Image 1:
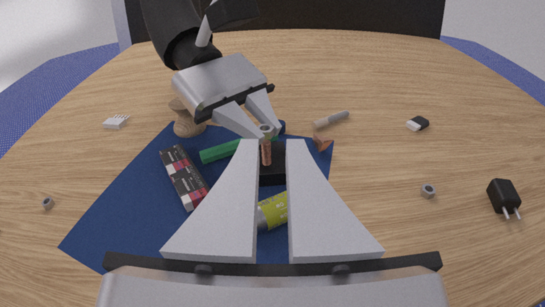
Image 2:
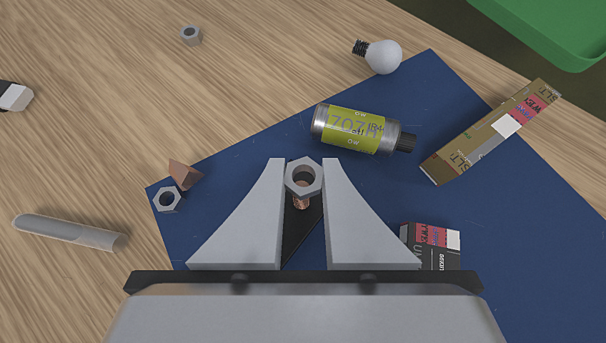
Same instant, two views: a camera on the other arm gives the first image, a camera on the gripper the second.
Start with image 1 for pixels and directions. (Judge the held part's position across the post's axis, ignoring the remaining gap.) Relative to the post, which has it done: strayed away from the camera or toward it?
toward
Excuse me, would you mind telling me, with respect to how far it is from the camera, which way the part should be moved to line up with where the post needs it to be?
Farther from the camera
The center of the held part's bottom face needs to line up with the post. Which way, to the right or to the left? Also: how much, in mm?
0.2 mm right
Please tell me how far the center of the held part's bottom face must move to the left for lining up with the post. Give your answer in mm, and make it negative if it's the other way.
-0.2
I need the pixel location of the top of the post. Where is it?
(265, 142)
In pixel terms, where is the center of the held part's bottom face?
(265, 135)
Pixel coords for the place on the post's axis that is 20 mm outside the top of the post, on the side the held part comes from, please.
(265, 125)
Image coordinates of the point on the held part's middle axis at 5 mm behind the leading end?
(265, 131)
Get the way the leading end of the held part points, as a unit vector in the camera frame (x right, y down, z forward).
[0.02, 0.80, 0.60]
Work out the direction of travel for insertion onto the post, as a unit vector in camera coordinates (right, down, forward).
[0.02, 0.80, 0.60]
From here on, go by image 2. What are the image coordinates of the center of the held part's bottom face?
(303, 181)
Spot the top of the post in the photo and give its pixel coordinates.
(301, 189)
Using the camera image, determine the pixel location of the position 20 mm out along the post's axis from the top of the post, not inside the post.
(300, 176)
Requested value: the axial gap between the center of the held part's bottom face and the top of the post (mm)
9.3
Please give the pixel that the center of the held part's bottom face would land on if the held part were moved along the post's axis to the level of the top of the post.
(303, 187)
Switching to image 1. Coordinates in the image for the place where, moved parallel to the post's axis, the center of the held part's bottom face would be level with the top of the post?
(265, 143)
